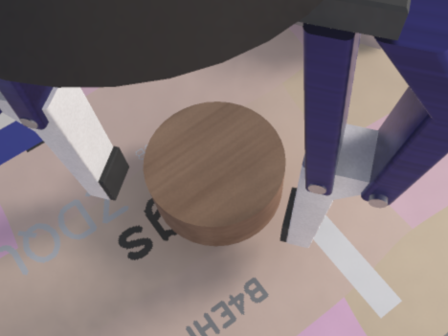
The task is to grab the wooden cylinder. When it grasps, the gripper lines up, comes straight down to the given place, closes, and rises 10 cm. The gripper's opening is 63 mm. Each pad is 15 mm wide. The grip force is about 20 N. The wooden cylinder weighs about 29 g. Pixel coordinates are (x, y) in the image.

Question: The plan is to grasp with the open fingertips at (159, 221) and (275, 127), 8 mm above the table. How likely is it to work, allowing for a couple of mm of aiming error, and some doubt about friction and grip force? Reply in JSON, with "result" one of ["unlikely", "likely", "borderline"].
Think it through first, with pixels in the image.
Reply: Way in: clear.
The fingers overlap it by 14 mm from their tips.
Width at the pads: 53 mm
Once gripped, the pads press on it head-on.
Weight: about 29 g
Center of mass: (216, 173), 1 mm horizontally from the middle of where it's gripped
The pads can hold that.
Answer: {"result": "likely"}
